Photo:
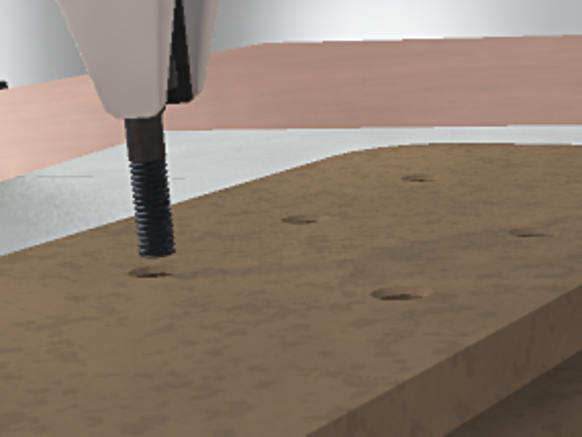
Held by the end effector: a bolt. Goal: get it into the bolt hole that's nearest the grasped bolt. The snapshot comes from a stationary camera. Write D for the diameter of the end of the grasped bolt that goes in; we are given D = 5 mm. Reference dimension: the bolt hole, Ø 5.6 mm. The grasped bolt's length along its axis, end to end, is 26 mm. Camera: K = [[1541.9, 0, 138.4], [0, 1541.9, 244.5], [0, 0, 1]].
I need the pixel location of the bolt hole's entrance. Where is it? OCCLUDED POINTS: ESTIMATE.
(155, 271)
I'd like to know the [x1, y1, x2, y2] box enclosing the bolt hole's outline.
[134, 266, 175, 276]
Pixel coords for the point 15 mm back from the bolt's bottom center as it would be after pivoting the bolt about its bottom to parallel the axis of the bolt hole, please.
(148, 138)
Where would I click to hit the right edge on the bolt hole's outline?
(175, 269)
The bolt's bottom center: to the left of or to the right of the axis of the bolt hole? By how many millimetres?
Right, 0.5 mm
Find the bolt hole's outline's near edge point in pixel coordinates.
(155, 276)
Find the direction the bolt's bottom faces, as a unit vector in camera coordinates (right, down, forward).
[0.10, 0.96, 0.26]
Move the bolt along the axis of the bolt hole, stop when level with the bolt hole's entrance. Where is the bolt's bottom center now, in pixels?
(159, 277)
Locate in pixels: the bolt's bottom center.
(157, 253)
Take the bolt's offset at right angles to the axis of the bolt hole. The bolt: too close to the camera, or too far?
Too close
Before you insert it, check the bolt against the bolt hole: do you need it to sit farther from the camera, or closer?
Farther
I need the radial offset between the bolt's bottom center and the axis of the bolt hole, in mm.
3.6 mm
